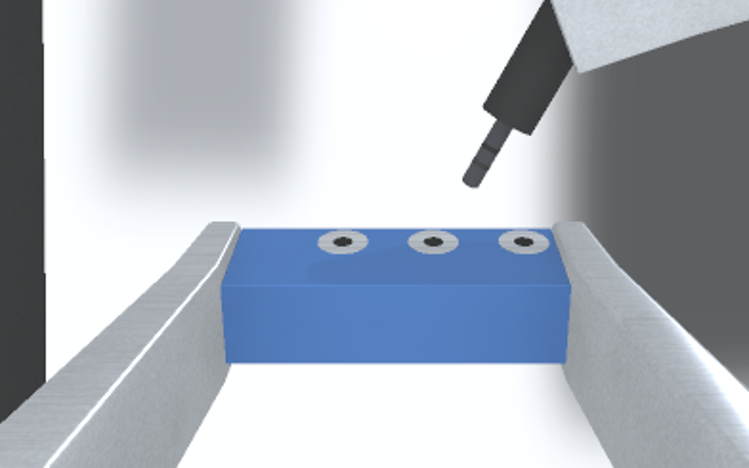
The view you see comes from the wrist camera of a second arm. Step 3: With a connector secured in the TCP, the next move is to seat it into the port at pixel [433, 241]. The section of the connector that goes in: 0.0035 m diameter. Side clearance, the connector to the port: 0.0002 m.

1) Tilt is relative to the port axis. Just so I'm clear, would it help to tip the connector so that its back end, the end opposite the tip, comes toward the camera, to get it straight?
Yes

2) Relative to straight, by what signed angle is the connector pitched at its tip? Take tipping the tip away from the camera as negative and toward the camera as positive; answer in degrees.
+9°

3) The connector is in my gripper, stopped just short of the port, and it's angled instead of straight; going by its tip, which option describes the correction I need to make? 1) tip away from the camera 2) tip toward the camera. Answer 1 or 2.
1

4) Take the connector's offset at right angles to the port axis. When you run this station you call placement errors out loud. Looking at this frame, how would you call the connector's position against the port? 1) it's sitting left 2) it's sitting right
2

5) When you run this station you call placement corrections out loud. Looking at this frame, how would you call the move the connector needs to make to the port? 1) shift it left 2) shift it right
1

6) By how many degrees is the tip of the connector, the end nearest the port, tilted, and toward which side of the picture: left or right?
28° to the left
